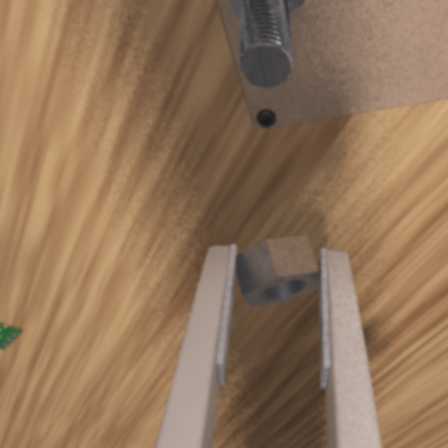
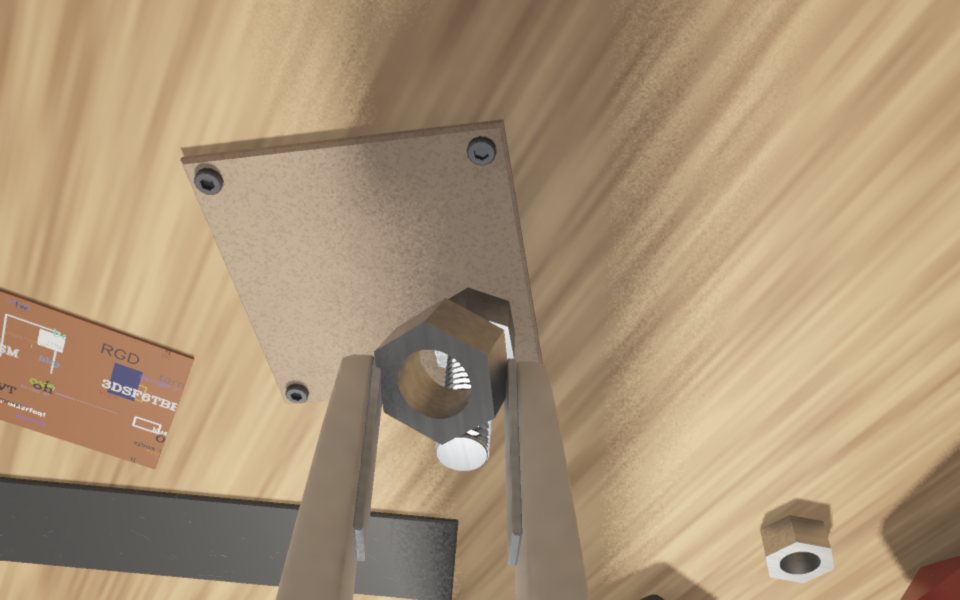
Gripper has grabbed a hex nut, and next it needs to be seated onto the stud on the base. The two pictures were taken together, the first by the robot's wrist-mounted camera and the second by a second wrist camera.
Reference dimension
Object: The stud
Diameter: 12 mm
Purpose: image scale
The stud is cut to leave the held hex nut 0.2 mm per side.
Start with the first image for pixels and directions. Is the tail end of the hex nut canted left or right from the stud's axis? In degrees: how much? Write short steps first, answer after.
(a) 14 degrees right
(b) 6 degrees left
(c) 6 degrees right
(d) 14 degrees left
Leading end at (273,252)
10 mm back along its center line: (283,289)
If it were straight, that would be at (273,285)
The difference has a component of 9.6 px right
At about 4.07 px/mm, that's 9.6 / 4.07 = 2.4 mm
Its tail end leans asin(2.4 / 10) = 14° that way, so its leading end points left
Answer: a
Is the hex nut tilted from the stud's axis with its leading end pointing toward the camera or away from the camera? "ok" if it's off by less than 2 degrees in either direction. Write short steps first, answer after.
If it were straight, the hex nut would be seen about 52° from end-on
It's seen about 69° from end-on
Its tail end leans 69 - 52 = 17° away from the camera, so its leading end points toward the camera
Answer: Toward
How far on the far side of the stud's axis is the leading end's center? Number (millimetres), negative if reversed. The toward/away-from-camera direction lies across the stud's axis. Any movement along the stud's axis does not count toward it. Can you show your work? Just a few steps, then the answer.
The first image: leading end at (273,252), stud at (266,67)
The second image: leading end at (453,357), stud at (461,454)
Let g be the gap along the axis, d the offset away from the first image's camera, and s the offset to the right in the first image
s ≈ 0.5 mm
In the first image it looks 46.0 mm out along the axis: 0.57 g + 0.82 d = 46.0
In the second image it looks -16.0 mm out along the axis: 0.77 g - 0.64 d + 0.04 s = -16.0
Solving: g = 16.4 mm, d = 44.7 mm
Answer: 44.7
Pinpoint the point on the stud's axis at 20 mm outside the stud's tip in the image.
(267,126)
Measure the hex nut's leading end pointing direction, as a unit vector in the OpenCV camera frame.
[-0.28, -0.87, 0.41]
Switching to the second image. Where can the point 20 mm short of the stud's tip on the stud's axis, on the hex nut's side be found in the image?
(453,532)
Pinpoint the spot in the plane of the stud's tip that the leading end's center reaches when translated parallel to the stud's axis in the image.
(461,296)
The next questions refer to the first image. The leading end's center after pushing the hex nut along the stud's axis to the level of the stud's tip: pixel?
(271,205)
